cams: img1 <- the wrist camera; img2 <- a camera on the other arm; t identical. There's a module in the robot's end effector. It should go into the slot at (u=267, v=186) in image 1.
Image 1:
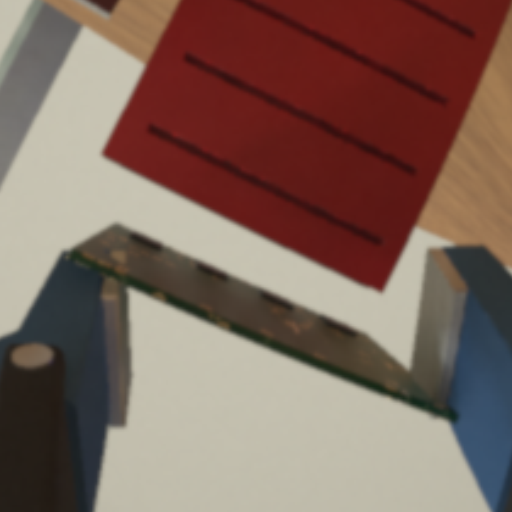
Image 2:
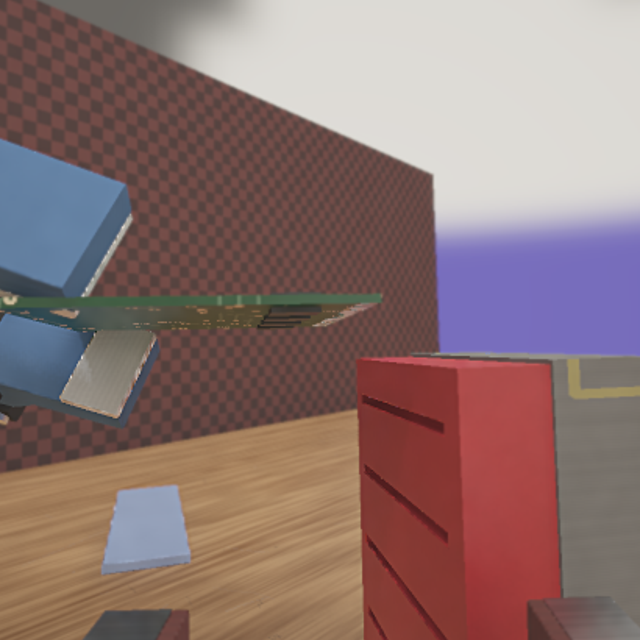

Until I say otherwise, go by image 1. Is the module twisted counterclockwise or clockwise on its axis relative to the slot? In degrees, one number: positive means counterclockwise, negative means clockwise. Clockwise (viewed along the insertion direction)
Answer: 2
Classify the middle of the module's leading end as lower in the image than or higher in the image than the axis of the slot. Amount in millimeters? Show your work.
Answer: Leading end at (241, 282), slot at (267, 186)
Gap along the axis ≈ 9.0 mm
Pushed straight in, it lands at (238, 277)
Its miss has a component of 90.8 px toward the bottom of the picture
Scale that way ≈ 4.35 px/mm
Offset = 90.8 / 4.35 = 20.9 mm
Final answer: Lower, 20.9 mm
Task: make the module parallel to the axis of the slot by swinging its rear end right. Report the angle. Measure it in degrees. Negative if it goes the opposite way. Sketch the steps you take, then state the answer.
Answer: Leading end at (241, 282)
50 mm back along its center line: (262, 326)
If it were straight, that would be at (262, 326)
The difference has a component of 0.0 px left
At about 6.53 px/mm, that's 0.0 / 6.53 = 0.0 mm
Its rear end leans asin(0.0 / 50) = 0° that way
Final answer: 0
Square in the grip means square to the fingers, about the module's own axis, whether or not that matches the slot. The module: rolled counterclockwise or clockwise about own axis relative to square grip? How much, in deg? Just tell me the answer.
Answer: Clockwise, 25°
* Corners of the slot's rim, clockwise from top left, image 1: (153, 124), (382, 238), (378, 246), (149, 132)
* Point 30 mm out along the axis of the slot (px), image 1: (283, 188)
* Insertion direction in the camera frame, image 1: [-0.01, 0.09, 1.00]
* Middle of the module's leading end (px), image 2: (347, 313)
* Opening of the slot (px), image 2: (393, 410)
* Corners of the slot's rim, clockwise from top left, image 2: (362, 395), (442, 422), (442, 434), (362, 402)
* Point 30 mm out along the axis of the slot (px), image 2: (255, 417)
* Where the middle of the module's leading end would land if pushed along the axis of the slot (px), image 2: (386, 313)
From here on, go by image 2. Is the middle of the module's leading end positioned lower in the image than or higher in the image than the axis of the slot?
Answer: Higher
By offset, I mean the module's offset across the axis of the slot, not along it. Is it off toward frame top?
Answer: Yes
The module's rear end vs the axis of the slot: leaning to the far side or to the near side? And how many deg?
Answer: 0°
